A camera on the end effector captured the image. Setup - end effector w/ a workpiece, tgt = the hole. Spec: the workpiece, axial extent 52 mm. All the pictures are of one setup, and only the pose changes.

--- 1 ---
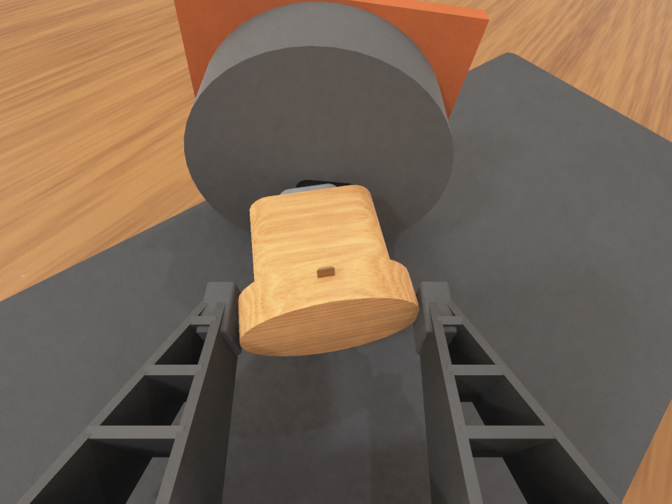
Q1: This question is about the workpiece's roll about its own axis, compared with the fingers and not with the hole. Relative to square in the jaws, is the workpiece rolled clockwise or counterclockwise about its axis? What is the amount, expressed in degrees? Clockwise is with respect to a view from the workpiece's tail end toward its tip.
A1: 0°
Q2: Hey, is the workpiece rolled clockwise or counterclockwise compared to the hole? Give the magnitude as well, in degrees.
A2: counterclockwise, 7°
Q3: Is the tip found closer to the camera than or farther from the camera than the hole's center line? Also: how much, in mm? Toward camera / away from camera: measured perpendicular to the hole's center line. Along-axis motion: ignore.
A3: closer, 2.1 mm
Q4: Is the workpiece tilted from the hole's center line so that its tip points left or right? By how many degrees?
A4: left, 11°
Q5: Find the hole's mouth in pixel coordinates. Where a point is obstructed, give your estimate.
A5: (326, 203)
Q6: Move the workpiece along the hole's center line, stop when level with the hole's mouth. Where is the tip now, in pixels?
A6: (310, 198)

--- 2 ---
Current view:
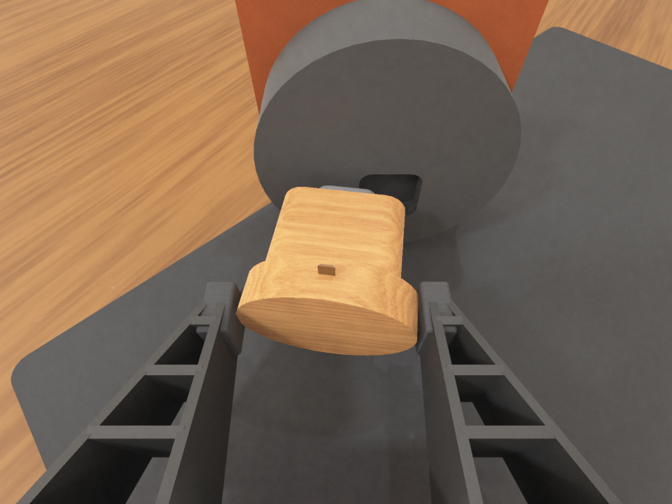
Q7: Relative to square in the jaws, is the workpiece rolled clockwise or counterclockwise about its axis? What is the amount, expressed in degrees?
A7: 0°
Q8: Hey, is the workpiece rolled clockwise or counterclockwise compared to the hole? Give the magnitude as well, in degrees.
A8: 0°
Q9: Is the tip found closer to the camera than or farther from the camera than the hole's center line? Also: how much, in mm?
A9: closer, 2.4 mm
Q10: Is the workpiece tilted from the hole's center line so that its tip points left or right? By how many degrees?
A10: right, 8°
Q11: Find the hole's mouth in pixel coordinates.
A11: (388, 196)
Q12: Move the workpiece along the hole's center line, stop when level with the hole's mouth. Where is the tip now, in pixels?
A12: (347, 195)

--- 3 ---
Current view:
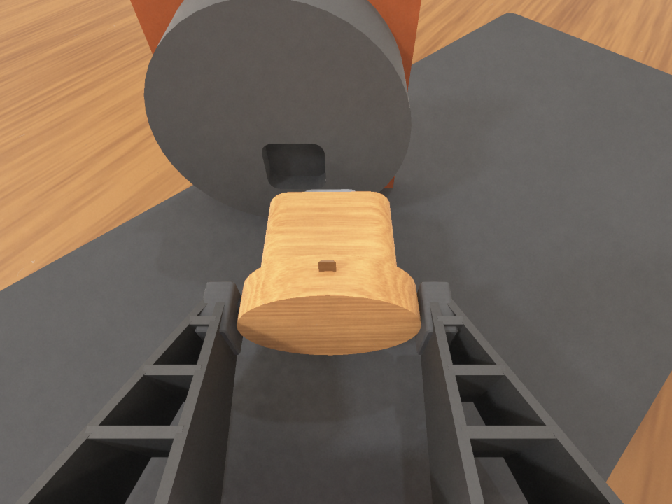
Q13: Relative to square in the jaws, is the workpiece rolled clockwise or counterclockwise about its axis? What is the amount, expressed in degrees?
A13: 0°
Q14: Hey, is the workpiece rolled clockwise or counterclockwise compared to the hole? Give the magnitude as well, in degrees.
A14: 0°
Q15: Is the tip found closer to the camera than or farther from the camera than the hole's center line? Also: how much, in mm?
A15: farther, 5.6 mm
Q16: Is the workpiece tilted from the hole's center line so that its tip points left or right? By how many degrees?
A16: 0°
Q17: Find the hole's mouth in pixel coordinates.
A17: (295, 167)
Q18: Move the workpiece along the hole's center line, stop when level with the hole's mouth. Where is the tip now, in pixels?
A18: (331, 180)

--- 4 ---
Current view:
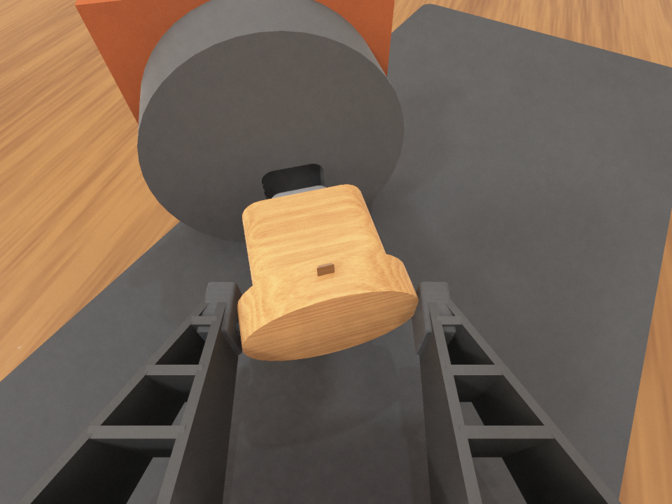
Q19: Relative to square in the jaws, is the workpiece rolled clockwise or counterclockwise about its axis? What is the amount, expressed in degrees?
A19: 0°
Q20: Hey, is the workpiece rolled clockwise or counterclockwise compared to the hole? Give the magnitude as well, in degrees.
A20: 0°
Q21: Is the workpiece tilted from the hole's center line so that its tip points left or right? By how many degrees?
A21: 0°
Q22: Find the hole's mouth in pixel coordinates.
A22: (295, 189)
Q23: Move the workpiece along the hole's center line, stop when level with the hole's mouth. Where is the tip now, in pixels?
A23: (296, 189)

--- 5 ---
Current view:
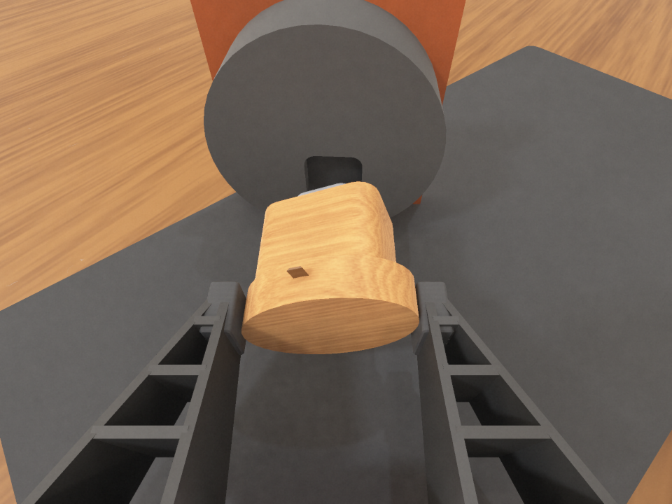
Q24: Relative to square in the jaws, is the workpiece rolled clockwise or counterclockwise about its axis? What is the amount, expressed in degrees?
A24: counterclockwise, 20°
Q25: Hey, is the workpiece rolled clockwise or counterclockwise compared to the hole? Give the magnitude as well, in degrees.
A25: counterclockwise, 20°
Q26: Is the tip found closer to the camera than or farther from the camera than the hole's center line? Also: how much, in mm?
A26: closer, 3.9 mm
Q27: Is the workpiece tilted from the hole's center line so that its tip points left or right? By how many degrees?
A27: left, 3°
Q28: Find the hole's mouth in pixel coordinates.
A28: (333, 179)
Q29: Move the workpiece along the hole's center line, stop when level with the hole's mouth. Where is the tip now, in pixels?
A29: (334, 172)

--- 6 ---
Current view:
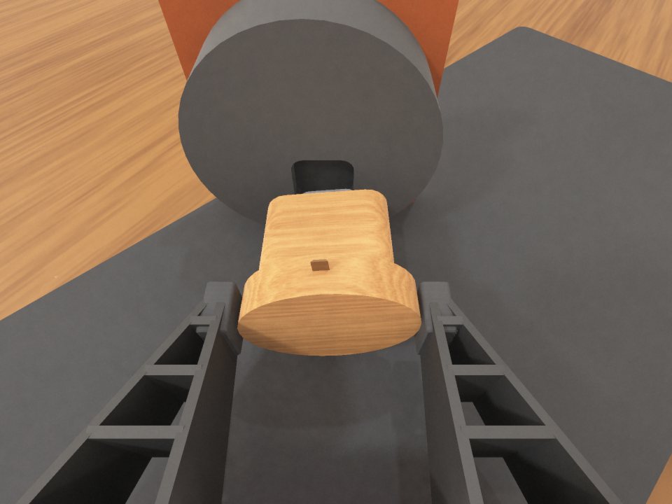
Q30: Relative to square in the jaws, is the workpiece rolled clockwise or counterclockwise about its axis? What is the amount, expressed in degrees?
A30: counterclockwise, 5°
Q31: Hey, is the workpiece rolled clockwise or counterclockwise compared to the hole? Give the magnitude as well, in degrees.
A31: counterclockwise, 5°
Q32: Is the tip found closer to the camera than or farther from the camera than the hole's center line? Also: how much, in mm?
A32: farther, 4.1 mm
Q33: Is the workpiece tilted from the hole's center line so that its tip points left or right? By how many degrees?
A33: left, 1°
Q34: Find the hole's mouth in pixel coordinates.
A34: (323, 183)
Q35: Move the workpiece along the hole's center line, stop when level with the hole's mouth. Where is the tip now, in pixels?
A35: (330, 191)

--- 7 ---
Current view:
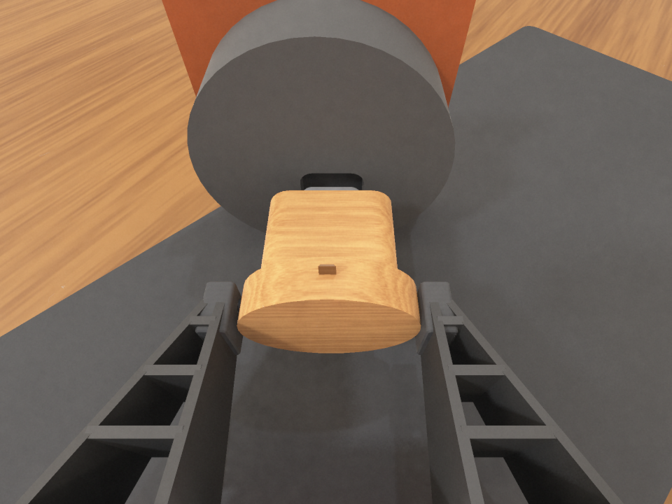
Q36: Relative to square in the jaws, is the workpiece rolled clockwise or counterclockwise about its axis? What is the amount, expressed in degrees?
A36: 0°
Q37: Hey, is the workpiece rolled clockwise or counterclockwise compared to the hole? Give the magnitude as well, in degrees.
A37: 0°
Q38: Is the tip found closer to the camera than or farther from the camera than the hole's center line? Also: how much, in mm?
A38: 0.0 mm
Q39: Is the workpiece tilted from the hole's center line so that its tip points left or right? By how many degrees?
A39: 0°
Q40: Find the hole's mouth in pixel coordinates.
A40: (332, 195)
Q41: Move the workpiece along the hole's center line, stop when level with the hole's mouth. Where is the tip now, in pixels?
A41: (332, 195)

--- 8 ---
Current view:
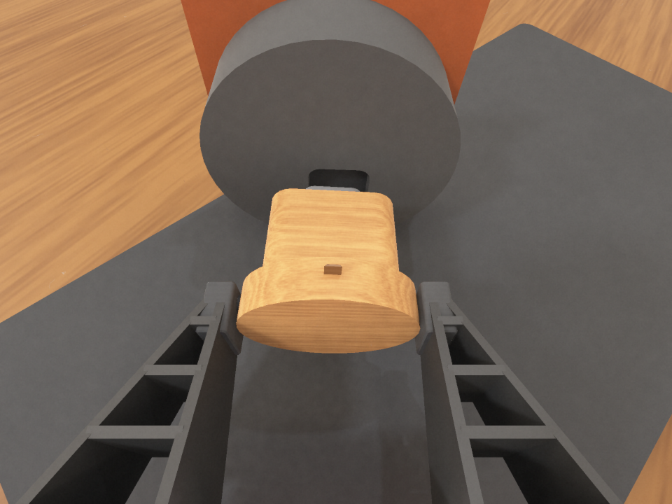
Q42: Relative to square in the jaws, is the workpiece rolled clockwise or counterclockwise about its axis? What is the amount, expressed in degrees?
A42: clockwise, 4°
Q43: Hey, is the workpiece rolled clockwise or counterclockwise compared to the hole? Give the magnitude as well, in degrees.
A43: clockwise, 1°
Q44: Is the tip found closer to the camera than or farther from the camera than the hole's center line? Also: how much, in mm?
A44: closer, 2.2 mm
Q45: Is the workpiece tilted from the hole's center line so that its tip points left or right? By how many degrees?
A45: 0°
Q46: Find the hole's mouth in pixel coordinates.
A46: (338, 190)
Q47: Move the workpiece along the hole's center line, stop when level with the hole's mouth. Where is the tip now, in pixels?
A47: (332, 187)
